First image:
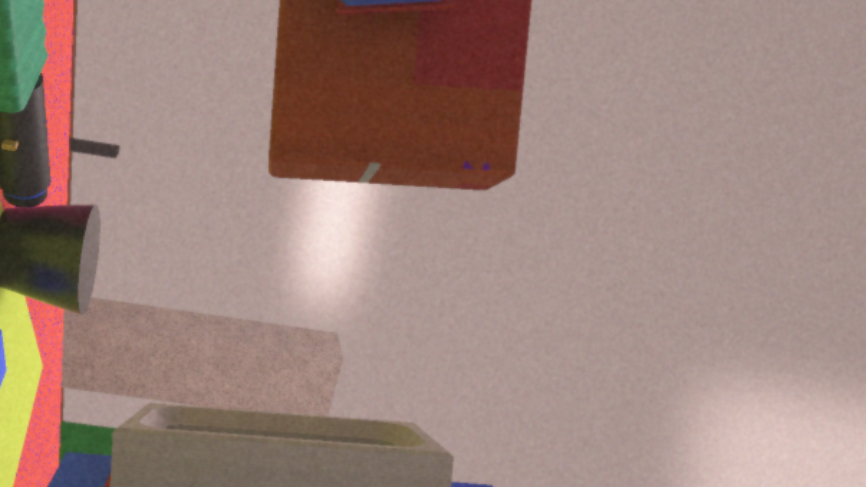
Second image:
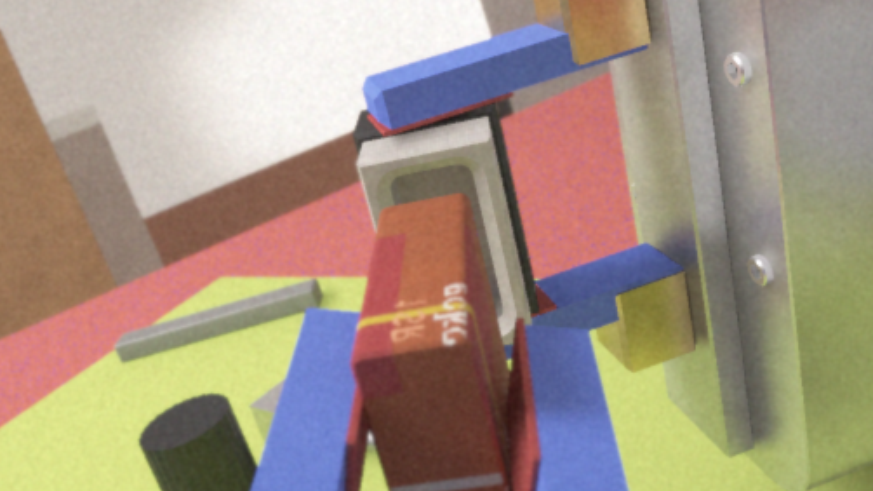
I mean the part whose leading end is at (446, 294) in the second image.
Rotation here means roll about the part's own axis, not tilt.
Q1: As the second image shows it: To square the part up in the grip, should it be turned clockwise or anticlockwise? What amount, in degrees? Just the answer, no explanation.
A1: 16 deg clockwise
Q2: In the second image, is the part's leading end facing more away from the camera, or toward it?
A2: away
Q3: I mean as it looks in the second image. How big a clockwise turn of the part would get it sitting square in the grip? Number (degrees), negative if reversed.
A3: 16
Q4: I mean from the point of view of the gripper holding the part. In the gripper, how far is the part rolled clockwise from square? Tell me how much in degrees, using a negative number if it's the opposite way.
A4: -16
